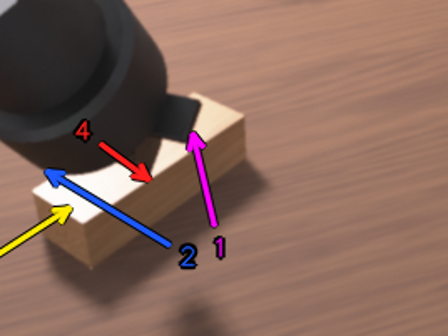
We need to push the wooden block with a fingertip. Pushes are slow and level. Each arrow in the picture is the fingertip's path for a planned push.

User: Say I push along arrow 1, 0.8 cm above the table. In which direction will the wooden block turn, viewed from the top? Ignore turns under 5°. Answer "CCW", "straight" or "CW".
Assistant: CCW

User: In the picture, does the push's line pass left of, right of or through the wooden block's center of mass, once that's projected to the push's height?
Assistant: Right of it

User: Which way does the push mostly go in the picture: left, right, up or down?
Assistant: up

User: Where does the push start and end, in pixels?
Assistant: From (214, 224) to (193, 134)
